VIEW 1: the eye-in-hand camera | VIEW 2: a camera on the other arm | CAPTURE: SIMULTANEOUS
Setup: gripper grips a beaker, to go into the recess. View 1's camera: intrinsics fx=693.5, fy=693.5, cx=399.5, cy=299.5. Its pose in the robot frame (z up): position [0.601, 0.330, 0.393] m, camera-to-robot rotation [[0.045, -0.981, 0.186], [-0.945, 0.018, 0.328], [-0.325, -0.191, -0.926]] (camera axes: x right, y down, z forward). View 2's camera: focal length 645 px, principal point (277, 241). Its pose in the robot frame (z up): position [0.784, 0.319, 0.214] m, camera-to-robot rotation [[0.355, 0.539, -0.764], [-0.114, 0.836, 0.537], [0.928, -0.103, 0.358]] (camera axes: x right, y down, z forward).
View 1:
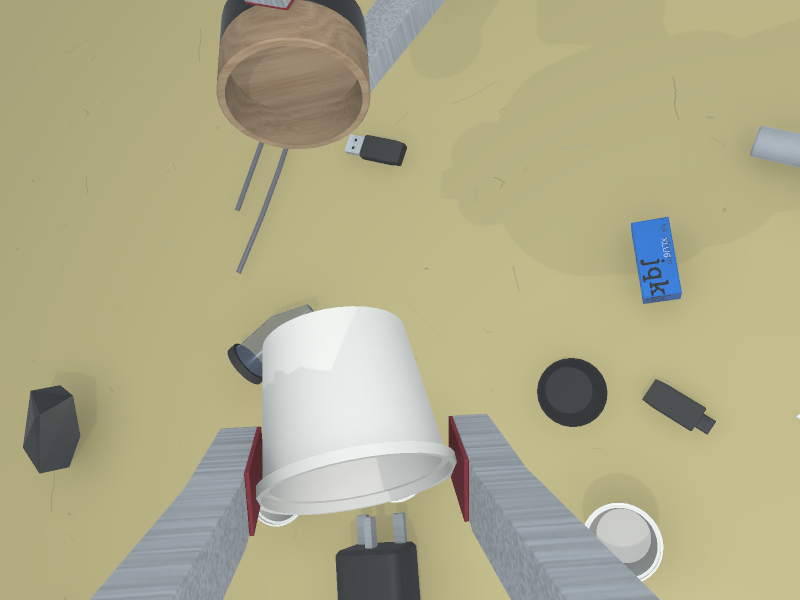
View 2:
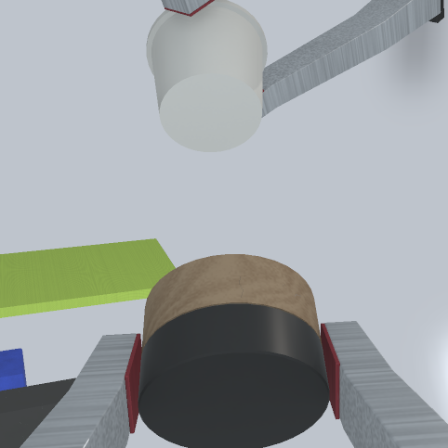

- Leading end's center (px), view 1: (334, 341)
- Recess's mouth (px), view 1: (294, 99)
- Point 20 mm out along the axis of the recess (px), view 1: (294, 164)
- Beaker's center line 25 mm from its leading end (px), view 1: (354, 461)
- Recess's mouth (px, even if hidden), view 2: (230, 310)
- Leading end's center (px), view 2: (211, 115)
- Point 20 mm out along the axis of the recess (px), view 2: (227, 246)
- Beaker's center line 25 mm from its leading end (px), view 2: (207, 61)
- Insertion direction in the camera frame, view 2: [0.09, 0.71, -0.70]
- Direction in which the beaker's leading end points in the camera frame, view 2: [0.10, 0.79, -0.61]
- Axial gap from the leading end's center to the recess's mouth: 65.0 mm
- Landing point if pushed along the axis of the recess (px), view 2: (216, 289)
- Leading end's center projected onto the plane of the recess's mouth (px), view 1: (327, 102)
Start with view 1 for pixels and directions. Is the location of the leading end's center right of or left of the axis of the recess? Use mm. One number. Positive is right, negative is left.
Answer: 7.9
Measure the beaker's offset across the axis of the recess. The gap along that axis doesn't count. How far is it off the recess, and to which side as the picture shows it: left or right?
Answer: 7.9 mm to the right
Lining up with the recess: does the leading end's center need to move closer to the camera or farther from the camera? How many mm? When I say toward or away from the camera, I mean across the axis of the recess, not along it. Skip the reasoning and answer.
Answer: Closer, 0.6 mm
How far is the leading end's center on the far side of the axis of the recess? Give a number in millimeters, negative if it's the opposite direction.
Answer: 0.6
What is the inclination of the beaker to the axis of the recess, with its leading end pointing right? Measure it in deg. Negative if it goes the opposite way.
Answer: -7
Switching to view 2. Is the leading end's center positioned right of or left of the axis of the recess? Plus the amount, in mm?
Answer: Left, 3.0 mm
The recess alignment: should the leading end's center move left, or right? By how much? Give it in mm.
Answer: Right, 3.0 mm
